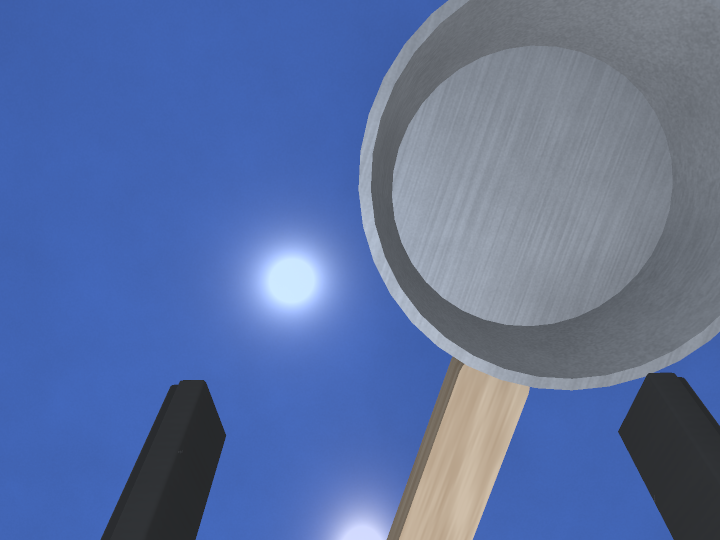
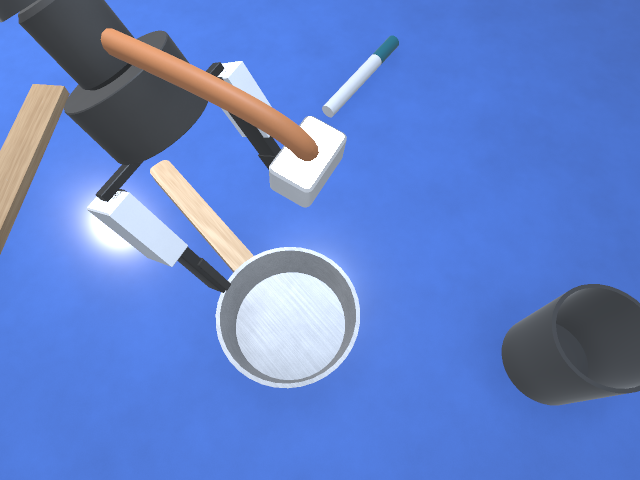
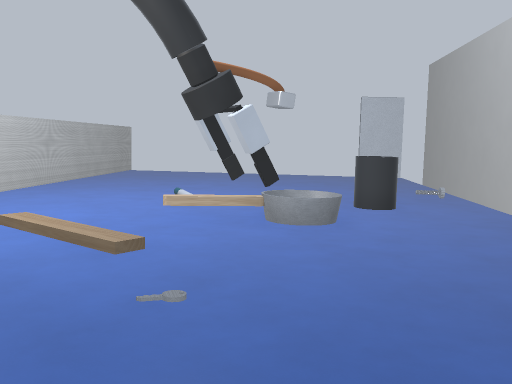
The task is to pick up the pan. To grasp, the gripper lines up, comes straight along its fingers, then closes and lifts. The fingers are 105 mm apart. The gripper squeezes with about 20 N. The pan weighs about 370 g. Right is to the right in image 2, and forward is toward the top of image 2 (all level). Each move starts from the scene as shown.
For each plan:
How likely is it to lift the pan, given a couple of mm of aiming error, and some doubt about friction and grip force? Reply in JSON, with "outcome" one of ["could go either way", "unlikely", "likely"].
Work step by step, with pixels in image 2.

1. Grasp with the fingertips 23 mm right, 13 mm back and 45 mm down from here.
Open fingertips: (256, 311) and (313, 220)
Their height above the table: 13 mm
Way in: a finger hits the pan at (224, 287).
Answer: {"outcome": "unlikely"}

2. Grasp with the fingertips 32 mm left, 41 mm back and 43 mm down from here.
Open fingertips: (191, 342) and (256, 245)
Their height above the table: 14 mm
Way in: clear.
The fingers overlap it by 30 mm from their tips.
Width at the pads: 22 mm
Once gripped, the pads press on it head-on.
Weight: about 370 g
Center of mass: (279, 308)
The pads can hold that.
Answer: {"outcome": "likely"}

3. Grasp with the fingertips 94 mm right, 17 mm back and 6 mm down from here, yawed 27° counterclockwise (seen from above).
Open fingertips: (366, 310) and (364, 198)
Their height above the table: 52 mm
Way in: clear.
Between the pads: nothing. They close 9 mm short of it.
Answer: {"outcome": "unlikely"}

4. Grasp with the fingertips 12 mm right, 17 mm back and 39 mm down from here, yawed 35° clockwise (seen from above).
Open fingertips: (220, 288) and (324, 243)
Their height above the table: 19 mm
Way in: clear.
The fingers overlap it by 25 mm from their tips.
Width at the pads: 65 mm
Once gripped, the pads press on it head-on.
Weight: about 370 g
Center of mass: (279, 308)
The pads can hold that.
Answer: {"outcome": "likely"}
